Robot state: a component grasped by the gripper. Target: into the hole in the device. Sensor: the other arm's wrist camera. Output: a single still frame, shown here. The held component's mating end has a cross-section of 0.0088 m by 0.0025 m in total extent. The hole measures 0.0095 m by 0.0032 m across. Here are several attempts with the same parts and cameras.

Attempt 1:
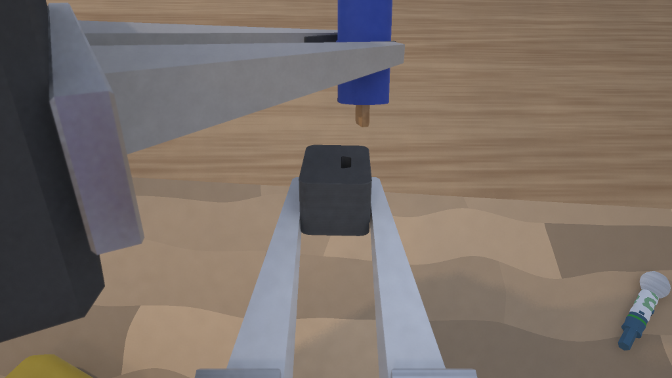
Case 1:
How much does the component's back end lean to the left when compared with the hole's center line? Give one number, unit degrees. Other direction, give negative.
+0.8
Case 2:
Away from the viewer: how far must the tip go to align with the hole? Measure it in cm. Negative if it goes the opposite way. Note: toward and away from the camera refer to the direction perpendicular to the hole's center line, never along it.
0.0
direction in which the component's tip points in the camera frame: [0.00, 0.96, 0.29]
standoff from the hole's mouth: 1.2 cm

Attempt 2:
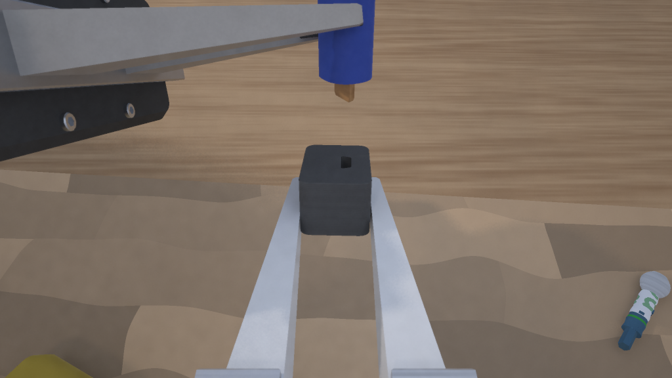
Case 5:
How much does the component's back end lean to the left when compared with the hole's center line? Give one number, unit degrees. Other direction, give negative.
+0.3
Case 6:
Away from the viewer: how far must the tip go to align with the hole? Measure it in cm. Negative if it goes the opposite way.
-0.6
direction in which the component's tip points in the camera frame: [0.00, 0.86, 0.51]
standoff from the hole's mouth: 1.9 cm

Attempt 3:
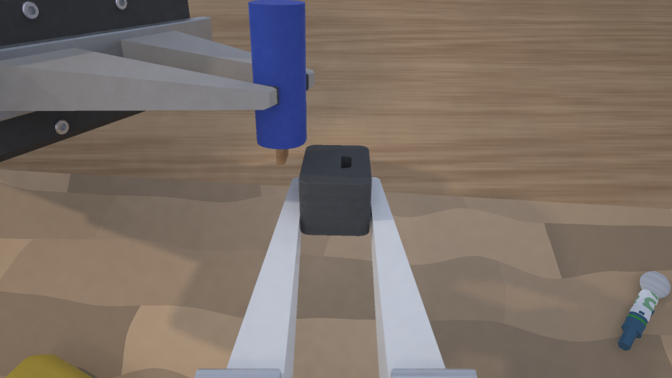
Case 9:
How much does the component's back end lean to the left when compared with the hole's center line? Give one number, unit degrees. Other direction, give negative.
-0.6
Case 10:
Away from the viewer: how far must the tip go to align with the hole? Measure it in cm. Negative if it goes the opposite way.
-0.1
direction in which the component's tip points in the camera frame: [-0.02, 0.89, 0.45]
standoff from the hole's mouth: 0.0 cm

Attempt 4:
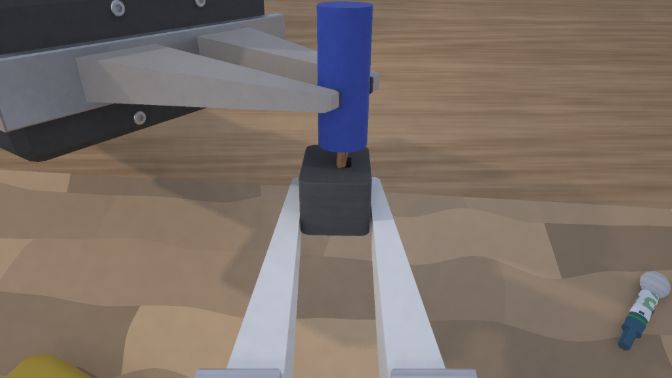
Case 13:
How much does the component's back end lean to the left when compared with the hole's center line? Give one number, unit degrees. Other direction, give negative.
0.0
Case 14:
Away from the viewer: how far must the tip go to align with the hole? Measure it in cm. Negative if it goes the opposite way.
+0.1
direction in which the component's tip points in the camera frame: [-0.01, 0.89, 0.46]
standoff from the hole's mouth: 0.0 cm

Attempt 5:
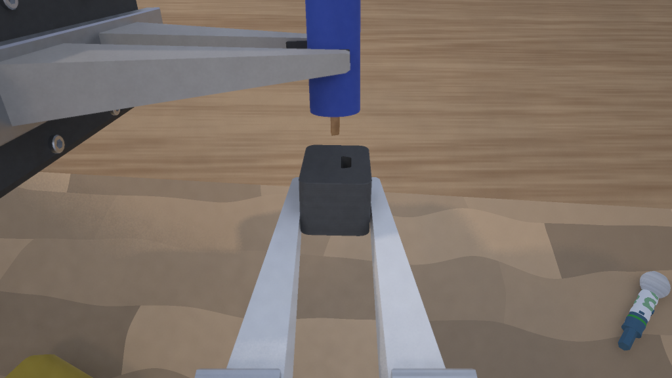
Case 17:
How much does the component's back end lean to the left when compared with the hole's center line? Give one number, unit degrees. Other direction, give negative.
+1.6
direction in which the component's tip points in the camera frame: [0.02, 0.90, 0.43]
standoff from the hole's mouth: 1.0 cm

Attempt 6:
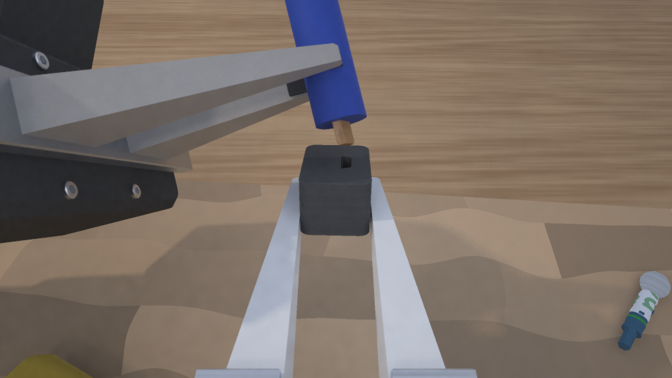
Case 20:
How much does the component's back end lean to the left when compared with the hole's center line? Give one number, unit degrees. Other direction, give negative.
+15.0
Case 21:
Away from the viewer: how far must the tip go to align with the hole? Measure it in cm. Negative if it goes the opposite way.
+0.4
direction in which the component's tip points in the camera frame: [0.24, 0.97, -0.03]
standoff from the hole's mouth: 0.7 cm

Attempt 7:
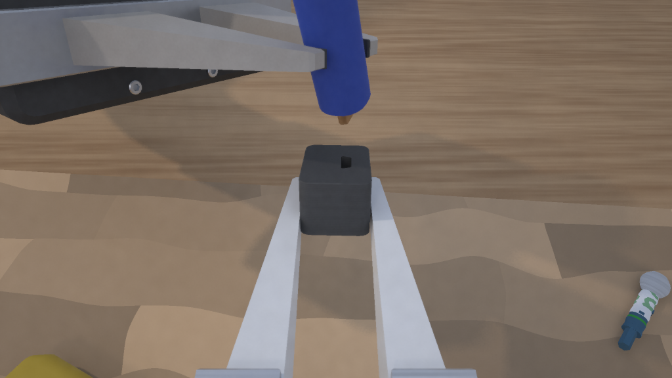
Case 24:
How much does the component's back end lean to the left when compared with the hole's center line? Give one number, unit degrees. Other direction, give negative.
+9.8
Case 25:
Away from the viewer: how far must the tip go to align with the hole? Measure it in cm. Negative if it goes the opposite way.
-0.5
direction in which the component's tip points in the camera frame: [0.17, 0.67, 0.72]
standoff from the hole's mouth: 1.3 cm
